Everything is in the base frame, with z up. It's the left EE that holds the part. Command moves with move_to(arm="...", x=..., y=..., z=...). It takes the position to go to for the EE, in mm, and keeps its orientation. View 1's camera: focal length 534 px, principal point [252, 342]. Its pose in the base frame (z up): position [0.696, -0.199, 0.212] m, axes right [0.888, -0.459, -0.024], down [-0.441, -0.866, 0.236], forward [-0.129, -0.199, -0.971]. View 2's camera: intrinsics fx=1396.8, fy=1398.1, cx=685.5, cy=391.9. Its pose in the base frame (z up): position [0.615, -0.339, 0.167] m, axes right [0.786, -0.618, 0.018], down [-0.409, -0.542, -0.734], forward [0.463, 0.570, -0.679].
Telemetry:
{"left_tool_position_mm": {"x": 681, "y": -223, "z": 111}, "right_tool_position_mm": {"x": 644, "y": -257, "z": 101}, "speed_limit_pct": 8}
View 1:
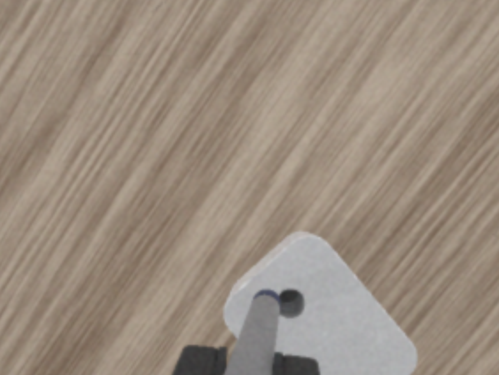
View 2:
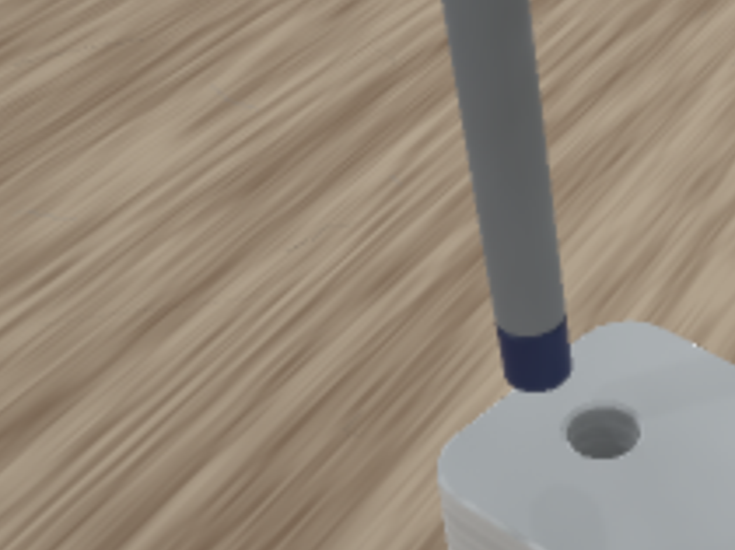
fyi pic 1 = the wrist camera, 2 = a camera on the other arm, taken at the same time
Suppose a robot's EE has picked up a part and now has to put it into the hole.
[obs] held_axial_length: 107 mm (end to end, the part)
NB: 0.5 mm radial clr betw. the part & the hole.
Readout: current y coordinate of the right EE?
-257 mm
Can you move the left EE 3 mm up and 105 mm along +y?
move_to(arm="left", x=681, y=-118, z=114)
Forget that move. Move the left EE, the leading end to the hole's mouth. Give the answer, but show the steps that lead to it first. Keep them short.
Now at {"x": 681, "y": -223, "z": 111}
Move by {"x": 6, "y": -5, "z": -9}
x: 681 + 6 = 687
y: -223 - 5 = -228
z: 111 - 9 = 102
Answer: move_to(arm="left", x=687, y=-228, z=102)
